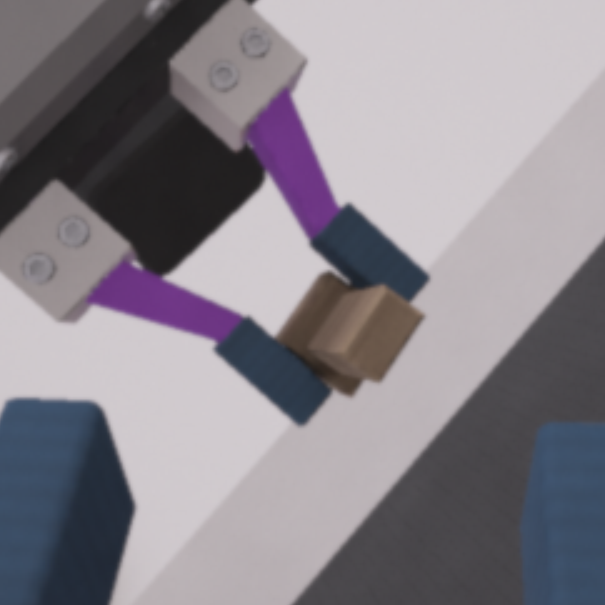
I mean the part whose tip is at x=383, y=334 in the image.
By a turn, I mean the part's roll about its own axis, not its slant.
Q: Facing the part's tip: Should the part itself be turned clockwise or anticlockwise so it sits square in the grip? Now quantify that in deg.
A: clockwise, 6 degrees
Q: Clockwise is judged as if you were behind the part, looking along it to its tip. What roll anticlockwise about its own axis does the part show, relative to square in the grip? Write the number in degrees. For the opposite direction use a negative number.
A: -6
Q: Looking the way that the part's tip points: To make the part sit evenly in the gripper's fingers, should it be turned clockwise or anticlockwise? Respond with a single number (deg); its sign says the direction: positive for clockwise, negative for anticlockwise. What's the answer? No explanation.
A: -6
